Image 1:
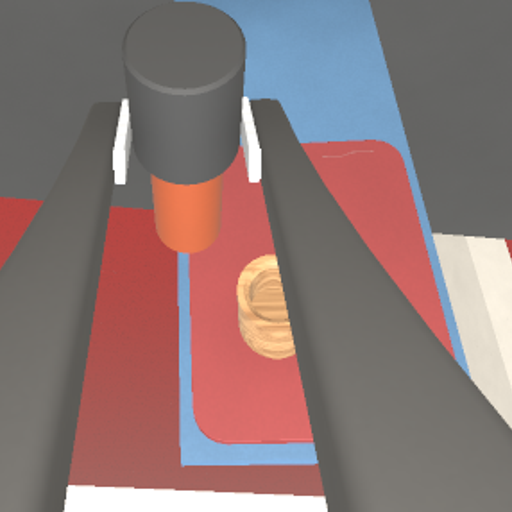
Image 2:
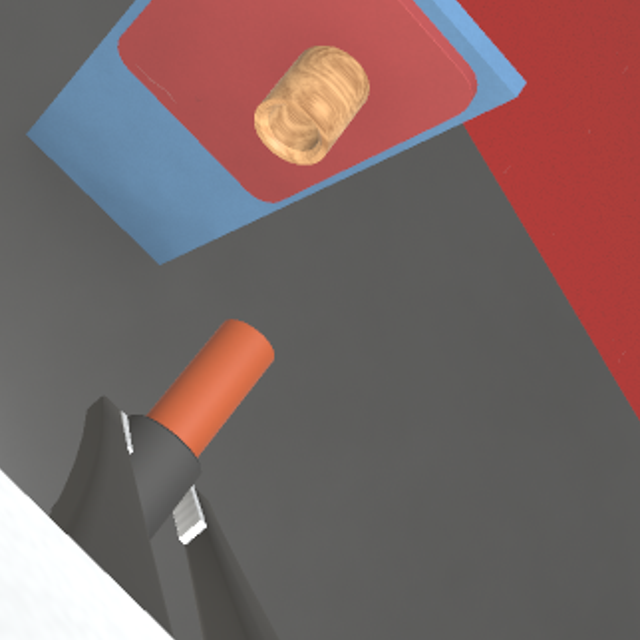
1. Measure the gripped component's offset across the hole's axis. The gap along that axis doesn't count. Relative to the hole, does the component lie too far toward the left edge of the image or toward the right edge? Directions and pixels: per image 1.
It lies too far toward the left edge.
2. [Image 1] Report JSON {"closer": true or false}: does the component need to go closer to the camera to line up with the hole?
{"closer": false}
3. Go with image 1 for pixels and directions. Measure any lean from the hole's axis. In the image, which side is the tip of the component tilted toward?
Left
